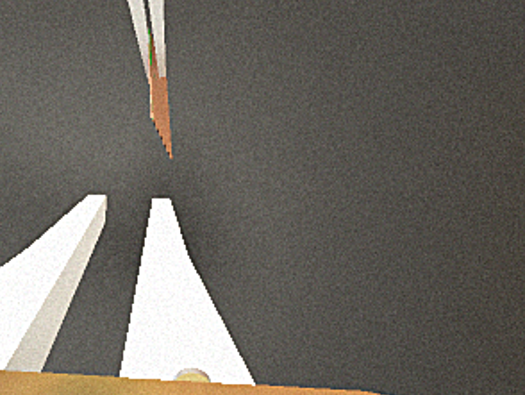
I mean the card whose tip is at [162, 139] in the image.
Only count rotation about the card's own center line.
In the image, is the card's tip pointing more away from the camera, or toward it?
Toward
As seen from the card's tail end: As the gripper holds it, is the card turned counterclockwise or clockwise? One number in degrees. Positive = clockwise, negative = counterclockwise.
9
